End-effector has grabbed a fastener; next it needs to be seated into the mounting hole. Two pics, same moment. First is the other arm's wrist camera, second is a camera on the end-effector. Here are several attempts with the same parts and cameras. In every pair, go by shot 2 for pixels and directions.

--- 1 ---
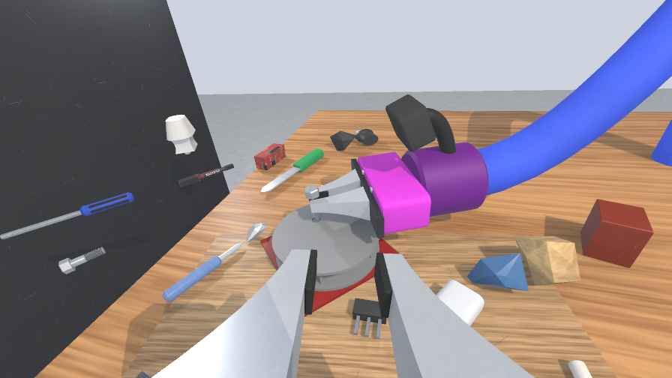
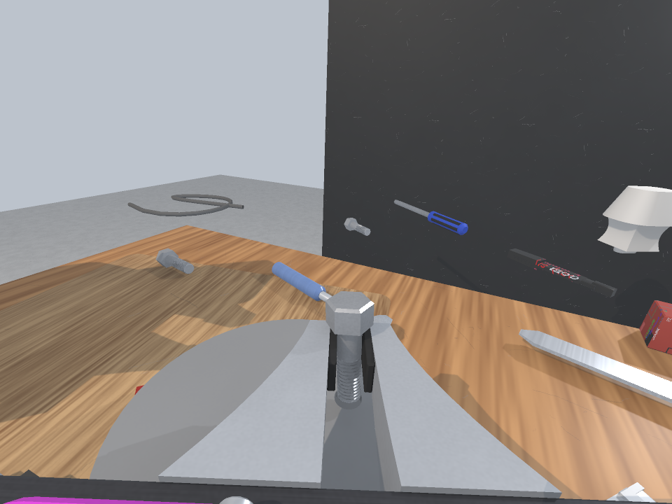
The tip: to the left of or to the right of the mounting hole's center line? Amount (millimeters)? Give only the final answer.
0 mm
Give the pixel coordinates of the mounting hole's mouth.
(348, 397)

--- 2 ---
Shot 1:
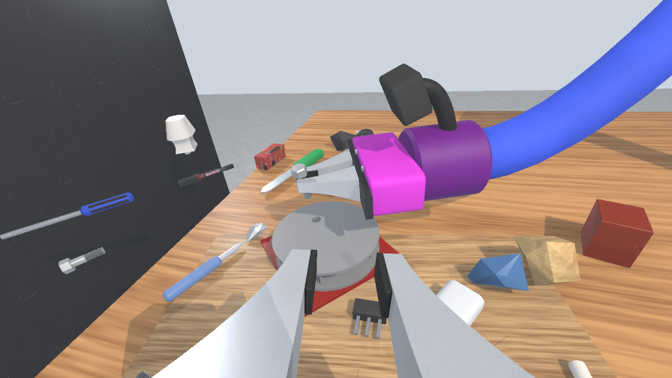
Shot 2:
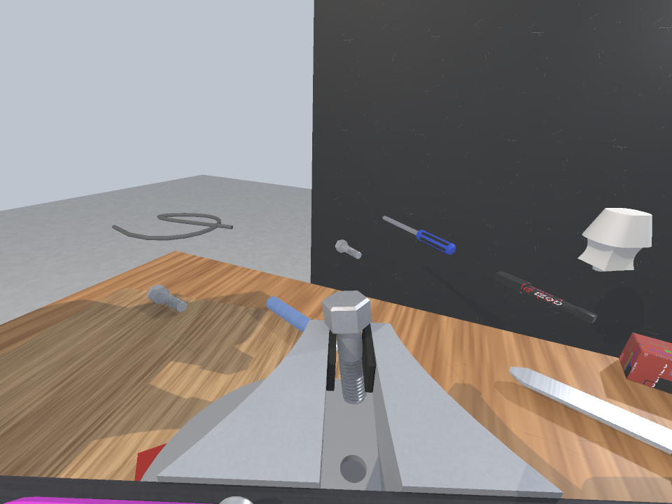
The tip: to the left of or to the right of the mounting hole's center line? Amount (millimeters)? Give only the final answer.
Left, 2 mm
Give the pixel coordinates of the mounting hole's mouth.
(353, 468)

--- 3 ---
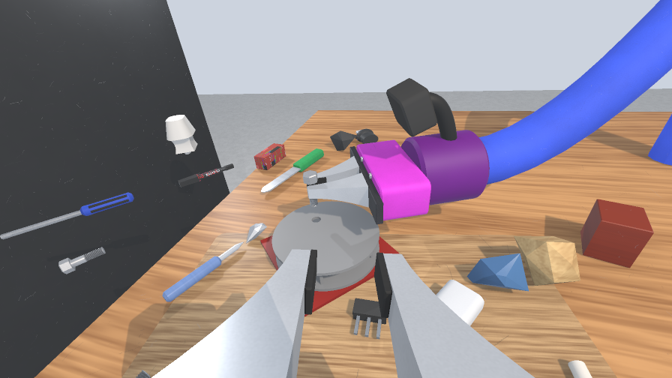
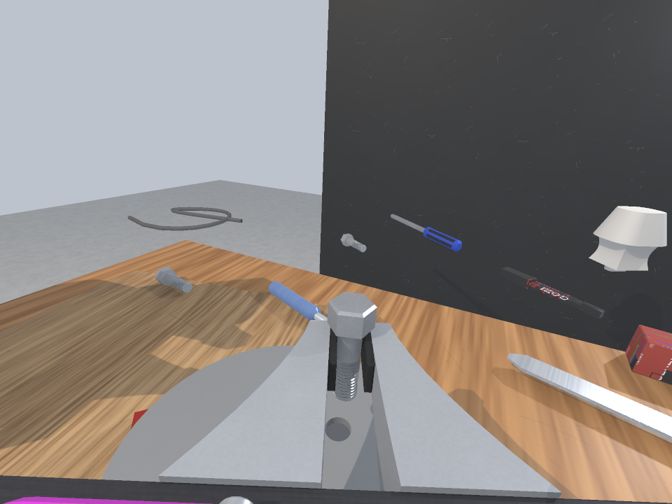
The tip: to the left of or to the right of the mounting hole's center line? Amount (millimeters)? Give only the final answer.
Right, 1 mm
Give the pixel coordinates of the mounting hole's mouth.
(338, 428)

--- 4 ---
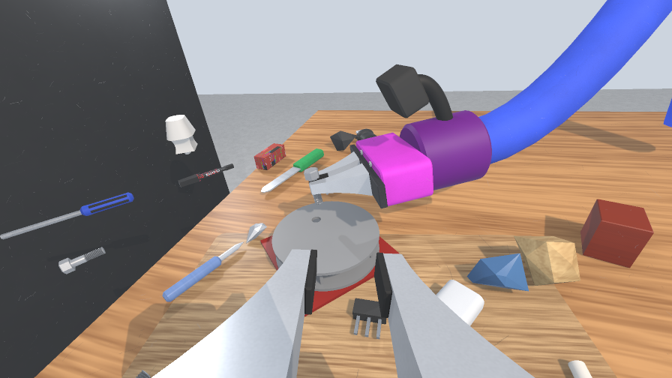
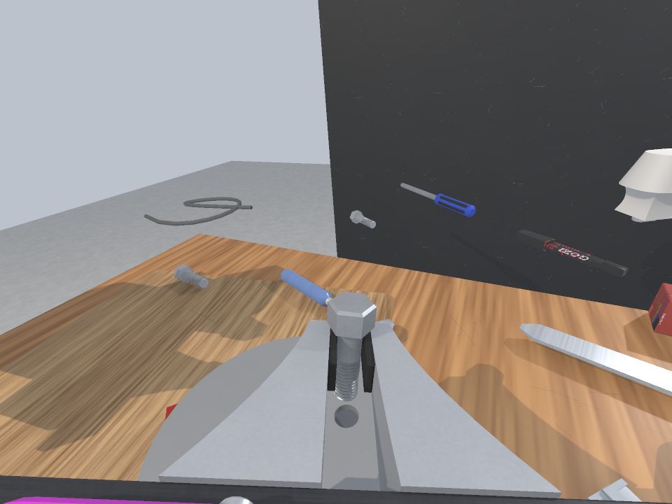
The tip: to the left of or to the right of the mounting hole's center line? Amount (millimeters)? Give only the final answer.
0 mm
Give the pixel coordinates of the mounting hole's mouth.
(346, 415)

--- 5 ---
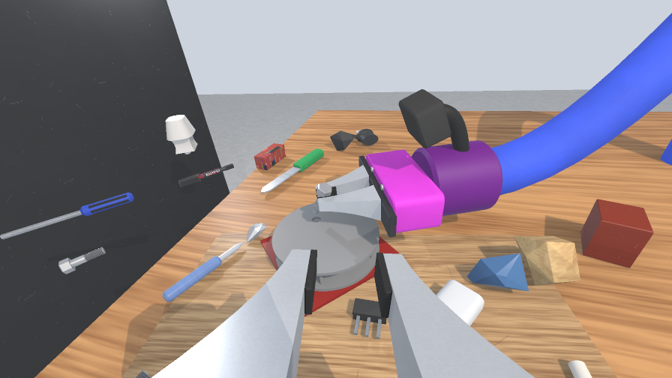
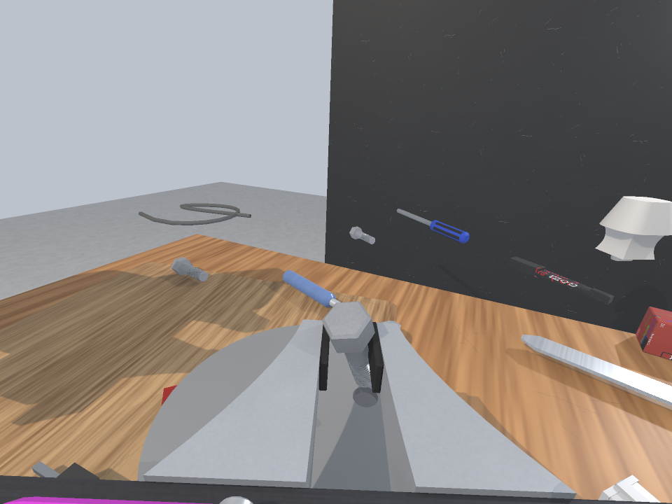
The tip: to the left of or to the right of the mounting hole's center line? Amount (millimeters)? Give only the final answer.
Left, 1 mm
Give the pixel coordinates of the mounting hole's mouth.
(365, 396)

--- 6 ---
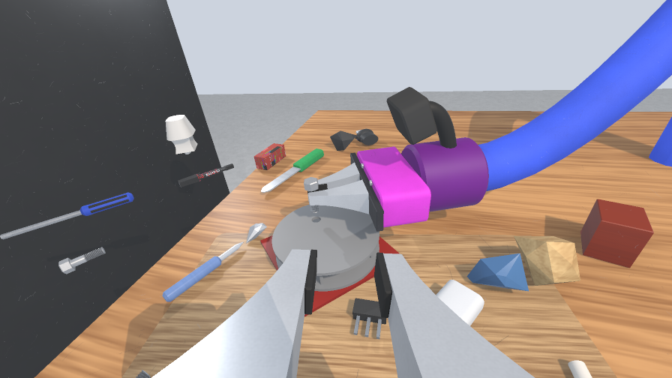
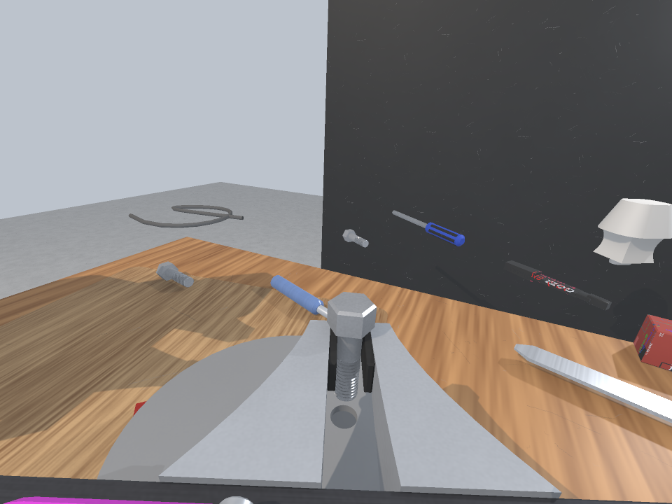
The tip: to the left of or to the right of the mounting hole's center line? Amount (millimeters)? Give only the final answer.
0 mm
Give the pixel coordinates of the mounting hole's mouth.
(343, 416)
